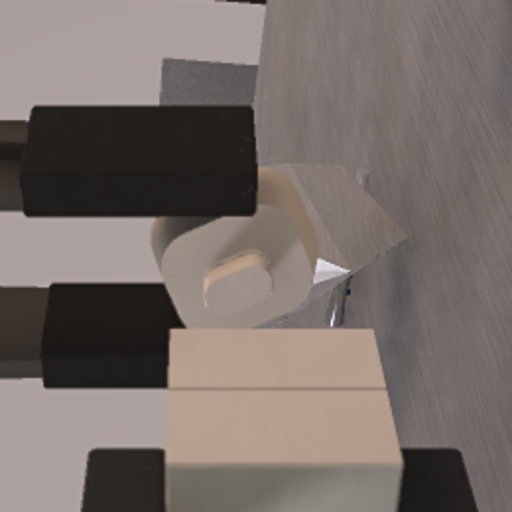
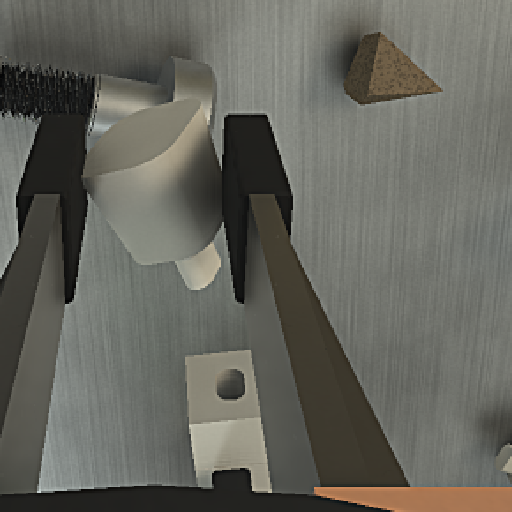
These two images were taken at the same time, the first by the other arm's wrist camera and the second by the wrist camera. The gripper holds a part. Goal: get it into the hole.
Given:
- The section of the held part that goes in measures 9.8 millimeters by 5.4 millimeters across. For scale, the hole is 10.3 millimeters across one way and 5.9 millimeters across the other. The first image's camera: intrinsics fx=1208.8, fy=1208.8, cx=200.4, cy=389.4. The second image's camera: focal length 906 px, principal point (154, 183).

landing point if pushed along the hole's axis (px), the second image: (219, 393)
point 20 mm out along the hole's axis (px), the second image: (220, 301)
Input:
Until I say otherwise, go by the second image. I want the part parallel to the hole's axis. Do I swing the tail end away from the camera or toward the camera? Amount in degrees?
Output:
1 degree toward
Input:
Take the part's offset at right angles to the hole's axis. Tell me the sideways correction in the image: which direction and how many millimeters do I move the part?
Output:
Right, 2 mm
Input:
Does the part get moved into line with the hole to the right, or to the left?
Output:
right
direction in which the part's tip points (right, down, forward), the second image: [0.40, 0.83, 0.38]
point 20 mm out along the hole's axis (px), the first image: (261, 305)
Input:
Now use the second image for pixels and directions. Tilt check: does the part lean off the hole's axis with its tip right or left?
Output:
right
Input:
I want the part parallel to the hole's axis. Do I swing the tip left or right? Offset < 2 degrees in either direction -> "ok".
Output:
left
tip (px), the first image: (238, 290)
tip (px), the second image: (204, 274)
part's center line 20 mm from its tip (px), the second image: (162, 186)
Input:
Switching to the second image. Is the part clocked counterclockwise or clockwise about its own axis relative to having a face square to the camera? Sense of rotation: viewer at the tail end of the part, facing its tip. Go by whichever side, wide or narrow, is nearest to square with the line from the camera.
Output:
clockwise
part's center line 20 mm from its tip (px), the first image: (235, 258)
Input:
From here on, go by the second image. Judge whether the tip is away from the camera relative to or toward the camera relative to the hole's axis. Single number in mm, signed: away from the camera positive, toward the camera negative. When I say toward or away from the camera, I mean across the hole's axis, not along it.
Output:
-3
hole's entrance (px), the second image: (230, 384)
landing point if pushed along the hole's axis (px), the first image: (244, 413)
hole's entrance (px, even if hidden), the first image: (269, 395)
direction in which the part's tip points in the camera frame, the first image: [-0.01, 0.31, -0.95]
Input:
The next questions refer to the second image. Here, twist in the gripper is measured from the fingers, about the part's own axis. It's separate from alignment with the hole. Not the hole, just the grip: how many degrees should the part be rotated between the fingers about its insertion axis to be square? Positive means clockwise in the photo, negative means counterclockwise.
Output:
-24°
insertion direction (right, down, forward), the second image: [0.13, 0.90, 0.42]
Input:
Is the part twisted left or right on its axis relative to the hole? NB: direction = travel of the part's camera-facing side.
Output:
left
